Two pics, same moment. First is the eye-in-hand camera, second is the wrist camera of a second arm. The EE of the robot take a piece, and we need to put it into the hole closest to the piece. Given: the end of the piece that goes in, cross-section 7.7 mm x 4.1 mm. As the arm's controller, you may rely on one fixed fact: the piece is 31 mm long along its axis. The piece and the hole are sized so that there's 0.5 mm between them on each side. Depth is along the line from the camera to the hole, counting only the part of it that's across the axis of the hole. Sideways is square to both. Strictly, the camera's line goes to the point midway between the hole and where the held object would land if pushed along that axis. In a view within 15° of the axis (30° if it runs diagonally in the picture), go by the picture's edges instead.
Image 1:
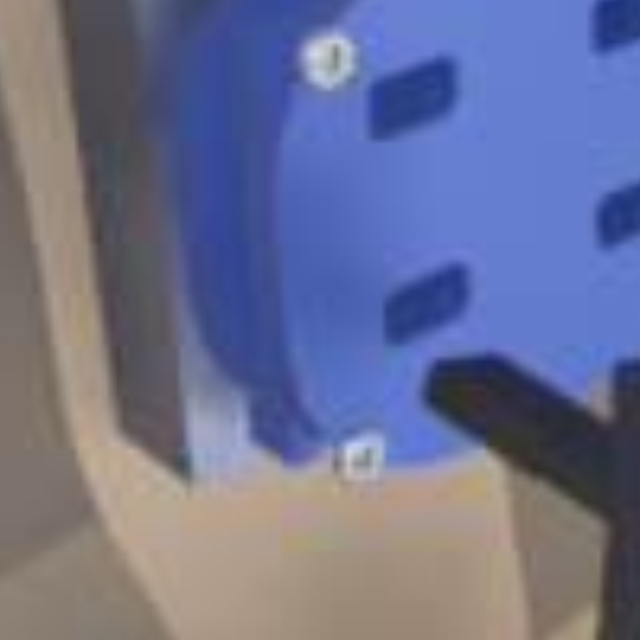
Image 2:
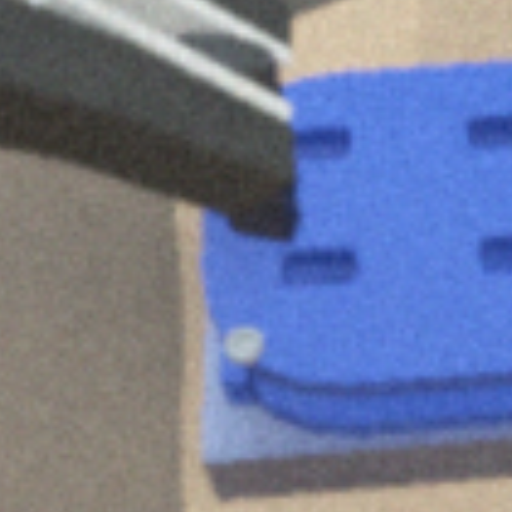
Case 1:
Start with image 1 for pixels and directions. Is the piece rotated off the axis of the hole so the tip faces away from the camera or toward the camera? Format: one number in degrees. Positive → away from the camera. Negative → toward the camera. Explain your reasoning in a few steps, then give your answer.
Tip at (459, 378)
10 mm back along its center line: (543, 432)
If it were straight, that would be at (543, 427)
The difference has a component of 2.9 px away from the camera
At about 8.41 px/mm, that's 2.9 / 8.41 = 0.3 mm
Its rear end leans asin(0.3 / 10) = 2° that way, so its tip points toward the camera
Answer: -2
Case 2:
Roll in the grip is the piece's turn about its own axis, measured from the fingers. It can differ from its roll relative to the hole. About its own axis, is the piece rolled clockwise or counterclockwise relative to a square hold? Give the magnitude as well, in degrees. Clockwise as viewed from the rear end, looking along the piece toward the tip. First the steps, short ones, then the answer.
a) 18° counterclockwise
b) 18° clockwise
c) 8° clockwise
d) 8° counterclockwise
Across its tip, its midline runs from (453, 401) to (465, 354)
Square in the fingers, that would run from (460, 399) to (459, 356)
So it's rolled about 18° clockwise
Answer: b
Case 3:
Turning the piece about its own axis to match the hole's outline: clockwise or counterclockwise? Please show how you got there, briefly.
Across its tip, its midline runs from (453, 401) to (465, 354)
Matched to the hole, that would run from (460, 399) to (459, 356)
So it's rolled about 18° clockwise
Answer: Counterclockwise
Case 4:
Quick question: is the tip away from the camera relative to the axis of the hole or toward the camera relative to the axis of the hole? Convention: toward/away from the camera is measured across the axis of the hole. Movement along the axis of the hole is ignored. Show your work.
Image 1: tip at (459, 378), hole at (428, 305)
Image 2: tip at (266, 224), hole at (320, 266)
Let g be the gap along the axis, d the offset away from image 1's camera, and s the offset downward in image 1
s ≈ 3.9 mm
In image 1 it looks 4.9 mm out along the axis: 0.72 g + 0.69 d - 0.01 s = 4.9
In image 2 it looks 5.7 mm out along the axis: 0.55 g - 0.65 d - 0.52 s = 5.7
Solving: g = 10.1 mm, d = -3.4 mm
Answer: Toward
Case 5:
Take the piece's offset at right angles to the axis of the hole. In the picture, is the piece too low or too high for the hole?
It's too low in the picture.
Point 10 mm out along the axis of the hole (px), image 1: (507, 349)
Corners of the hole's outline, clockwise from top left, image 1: (384, 296), (468, 259), (471, 313), (388, 351)
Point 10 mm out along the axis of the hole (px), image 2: (311, 218)
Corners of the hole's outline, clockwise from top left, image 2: (282, 250), (356, 245), (357, 281), (283, 287)
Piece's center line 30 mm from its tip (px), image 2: (225, 58)
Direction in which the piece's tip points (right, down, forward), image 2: [0.00, 0.55, 0.84]
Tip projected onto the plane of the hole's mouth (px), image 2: (277, 272)
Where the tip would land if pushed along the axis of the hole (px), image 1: (380, 331)
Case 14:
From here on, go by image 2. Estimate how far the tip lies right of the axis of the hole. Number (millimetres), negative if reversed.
-5.1
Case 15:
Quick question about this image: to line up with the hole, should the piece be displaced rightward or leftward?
It should be displaced rightward.
